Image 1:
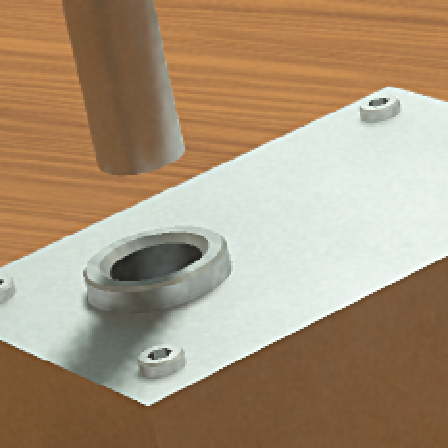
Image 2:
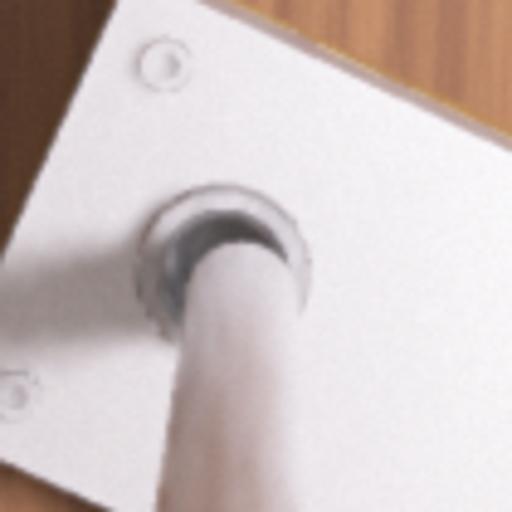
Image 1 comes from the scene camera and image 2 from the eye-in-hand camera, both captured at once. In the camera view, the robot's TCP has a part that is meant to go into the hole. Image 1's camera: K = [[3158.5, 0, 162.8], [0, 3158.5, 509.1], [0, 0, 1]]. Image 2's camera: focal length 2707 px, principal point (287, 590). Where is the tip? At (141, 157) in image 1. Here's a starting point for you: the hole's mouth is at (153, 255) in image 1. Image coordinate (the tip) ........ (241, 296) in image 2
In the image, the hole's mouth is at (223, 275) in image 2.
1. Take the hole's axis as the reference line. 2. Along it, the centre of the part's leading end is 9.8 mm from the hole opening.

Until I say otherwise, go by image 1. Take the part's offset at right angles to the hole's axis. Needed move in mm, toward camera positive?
1 mm

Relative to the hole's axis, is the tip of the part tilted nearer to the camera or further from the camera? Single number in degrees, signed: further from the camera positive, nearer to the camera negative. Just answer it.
1
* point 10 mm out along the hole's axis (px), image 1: (131, 161)
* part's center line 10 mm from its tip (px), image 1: (120, 59)
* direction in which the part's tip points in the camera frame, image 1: [0.19, 0.86, 0.46]
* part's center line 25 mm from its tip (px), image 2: (238, 364)
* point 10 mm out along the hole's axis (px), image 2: (221, 296)
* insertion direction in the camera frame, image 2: [-0.01, -0.27, 0.96]
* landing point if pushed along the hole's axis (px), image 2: (242, 277)
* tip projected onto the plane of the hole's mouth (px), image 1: (162, 248)
